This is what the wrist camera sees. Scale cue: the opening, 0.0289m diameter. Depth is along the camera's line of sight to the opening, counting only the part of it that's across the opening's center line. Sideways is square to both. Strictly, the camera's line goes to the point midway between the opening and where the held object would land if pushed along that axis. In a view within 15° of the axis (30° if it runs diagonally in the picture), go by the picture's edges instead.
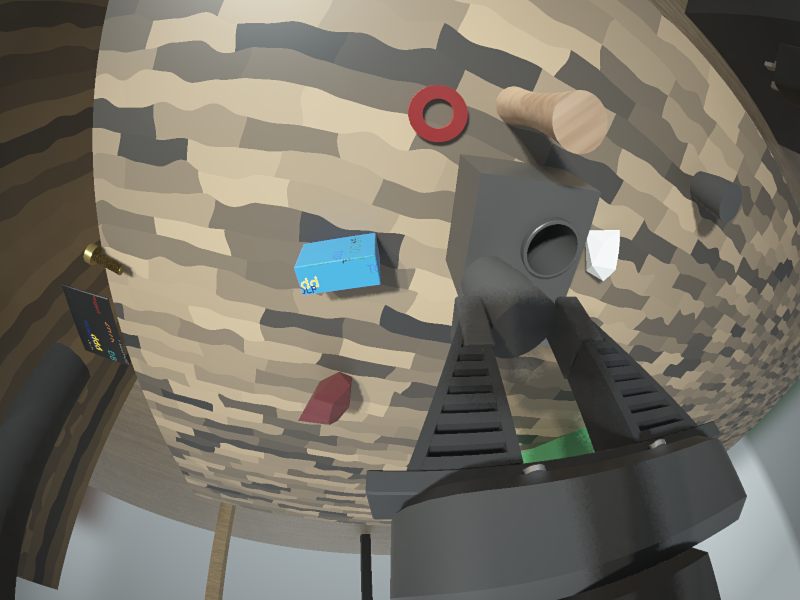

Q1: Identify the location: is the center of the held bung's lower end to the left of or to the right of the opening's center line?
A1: Left

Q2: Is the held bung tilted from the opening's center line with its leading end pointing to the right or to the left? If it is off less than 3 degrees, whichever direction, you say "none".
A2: Left

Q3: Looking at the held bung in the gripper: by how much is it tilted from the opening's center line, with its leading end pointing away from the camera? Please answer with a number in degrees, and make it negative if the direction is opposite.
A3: -7.3

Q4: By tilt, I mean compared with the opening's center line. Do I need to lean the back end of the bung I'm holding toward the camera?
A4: Yes.

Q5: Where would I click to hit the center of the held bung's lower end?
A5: (484, 278)

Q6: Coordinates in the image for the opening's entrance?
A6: (553, 250)

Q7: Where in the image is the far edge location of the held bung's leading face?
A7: (495, 291)

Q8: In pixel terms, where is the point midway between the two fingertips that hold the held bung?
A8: (515, 316)

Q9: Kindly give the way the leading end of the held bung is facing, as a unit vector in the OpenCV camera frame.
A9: [-0.24, -0.59, 0.77]

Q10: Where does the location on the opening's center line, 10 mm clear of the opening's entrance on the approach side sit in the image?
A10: (561, 260)

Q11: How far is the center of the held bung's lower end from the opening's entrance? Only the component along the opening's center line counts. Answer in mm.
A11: 11.6 mm

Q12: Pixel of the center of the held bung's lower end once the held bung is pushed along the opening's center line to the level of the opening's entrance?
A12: (478, 265)
